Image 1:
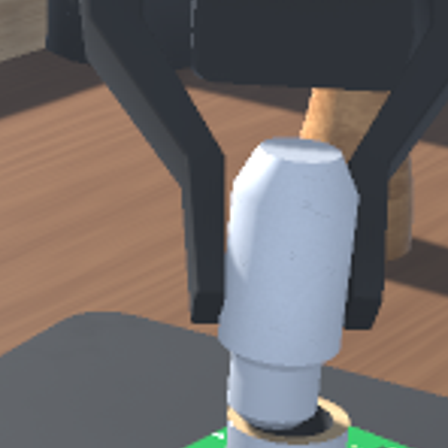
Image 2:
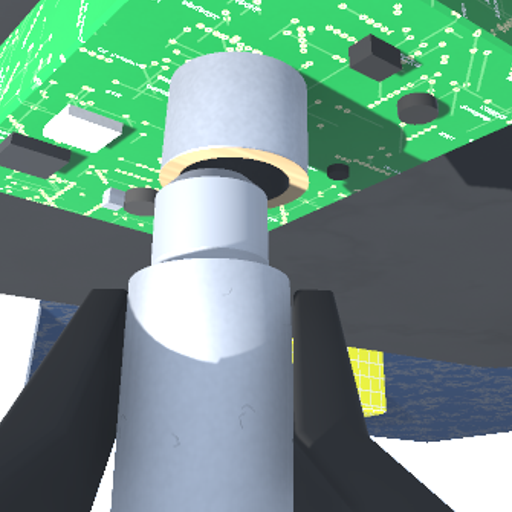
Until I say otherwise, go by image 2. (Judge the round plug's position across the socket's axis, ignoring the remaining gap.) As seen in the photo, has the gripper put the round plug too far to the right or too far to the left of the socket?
It has put it too far to the left.
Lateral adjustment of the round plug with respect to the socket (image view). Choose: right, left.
Right
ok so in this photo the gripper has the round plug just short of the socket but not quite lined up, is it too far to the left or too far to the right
too far to the left
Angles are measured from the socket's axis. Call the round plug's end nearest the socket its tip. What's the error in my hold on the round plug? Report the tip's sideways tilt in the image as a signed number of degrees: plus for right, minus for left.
-2°
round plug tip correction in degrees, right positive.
2
